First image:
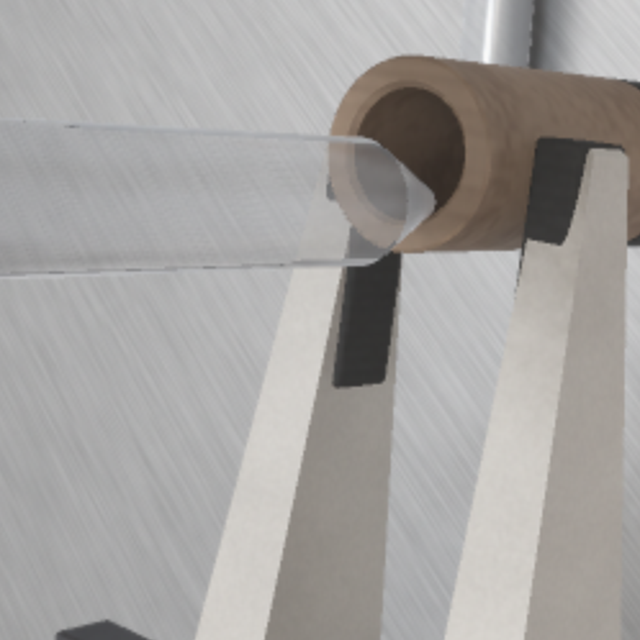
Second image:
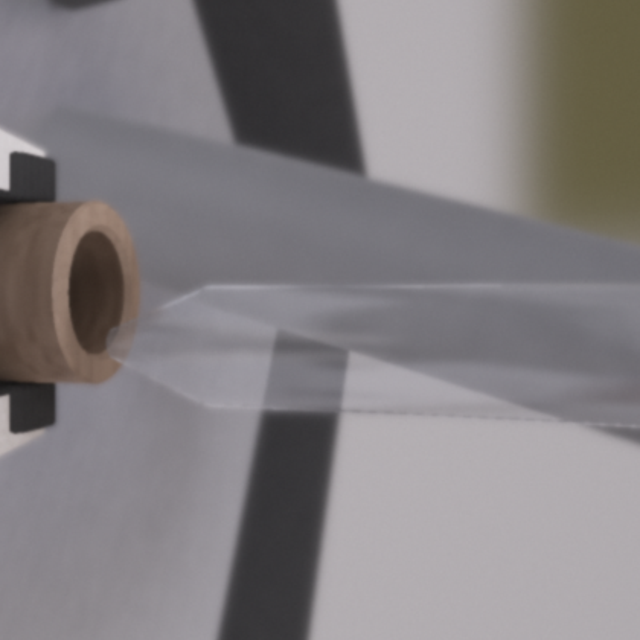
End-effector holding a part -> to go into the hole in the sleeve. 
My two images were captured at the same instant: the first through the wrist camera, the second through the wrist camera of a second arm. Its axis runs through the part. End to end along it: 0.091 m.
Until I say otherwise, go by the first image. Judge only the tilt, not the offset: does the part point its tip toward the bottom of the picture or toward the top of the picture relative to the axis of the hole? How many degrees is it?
0.0°

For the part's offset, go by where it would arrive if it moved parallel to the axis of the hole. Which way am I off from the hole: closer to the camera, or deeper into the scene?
Closer to the camera.

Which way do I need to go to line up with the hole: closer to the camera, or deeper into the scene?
Deeper into the scene.

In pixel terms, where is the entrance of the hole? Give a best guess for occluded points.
[404, 153]

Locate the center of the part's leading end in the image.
[422, 202]

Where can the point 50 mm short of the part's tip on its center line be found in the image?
[78, 198]

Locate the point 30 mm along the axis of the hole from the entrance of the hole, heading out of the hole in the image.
[222, 145]

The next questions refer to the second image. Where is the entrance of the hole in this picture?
[102, 292]

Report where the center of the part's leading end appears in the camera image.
[112, 343]

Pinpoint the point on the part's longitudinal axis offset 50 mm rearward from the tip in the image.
[591, 354]

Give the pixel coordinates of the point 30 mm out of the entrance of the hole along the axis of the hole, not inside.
[351, 292]

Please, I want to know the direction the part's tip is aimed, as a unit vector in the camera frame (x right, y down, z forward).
[-0.92, 0.00, 0.39]

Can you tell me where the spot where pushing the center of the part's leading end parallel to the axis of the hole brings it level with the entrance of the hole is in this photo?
[83, 342]

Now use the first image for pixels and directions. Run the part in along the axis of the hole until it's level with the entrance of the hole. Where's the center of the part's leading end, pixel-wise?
[442, 202]

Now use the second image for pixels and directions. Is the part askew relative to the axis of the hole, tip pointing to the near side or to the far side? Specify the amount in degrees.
0.0°
